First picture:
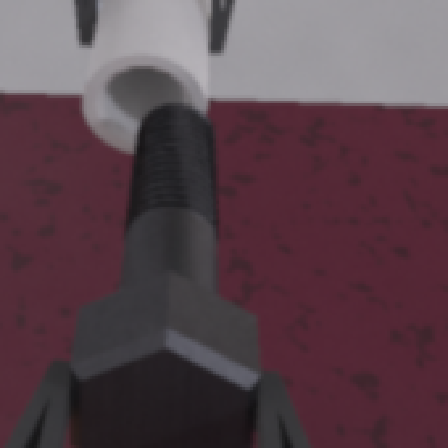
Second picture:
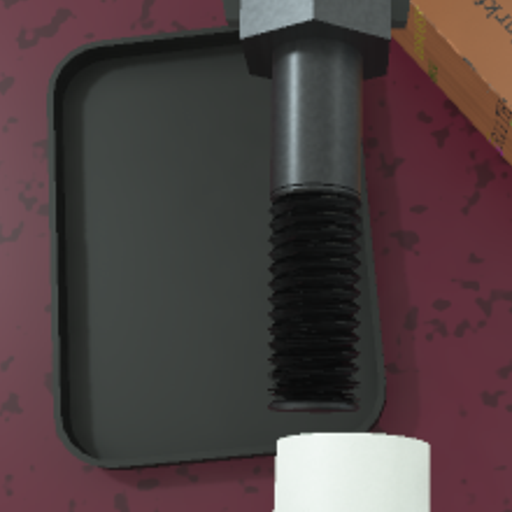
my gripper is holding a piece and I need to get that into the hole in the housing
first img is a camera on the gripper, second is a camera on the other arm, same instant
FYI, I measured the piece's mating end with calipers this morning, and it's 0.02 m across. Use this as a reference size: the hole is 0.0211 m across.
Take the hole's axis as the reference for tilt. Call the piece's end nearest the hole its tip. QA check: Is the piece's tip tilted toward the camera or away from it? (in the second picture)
The tip is tilted 8° away from the camera.
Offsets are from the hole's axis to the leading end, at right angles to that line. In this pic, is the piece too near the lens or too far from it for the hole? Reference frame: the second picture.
Too far
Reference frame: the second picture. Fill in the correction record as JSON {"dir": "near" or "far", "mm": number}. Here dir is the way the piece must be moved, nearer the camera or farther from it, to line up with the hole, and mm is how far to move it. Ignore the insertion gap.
{"dir": "near", "mm": 3.1}
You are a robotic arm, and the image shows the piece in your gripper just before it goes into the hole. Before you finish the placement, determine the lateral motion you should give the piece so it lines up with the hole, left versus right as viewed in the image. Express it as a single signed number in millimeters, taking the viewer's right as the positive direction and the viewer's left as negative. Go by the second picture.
+8.3 mm
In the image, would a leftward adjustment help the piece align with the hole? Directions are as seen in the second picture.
No
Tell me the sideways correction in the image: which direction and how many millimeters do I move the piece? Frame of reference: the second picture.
Right, 8.3 mm
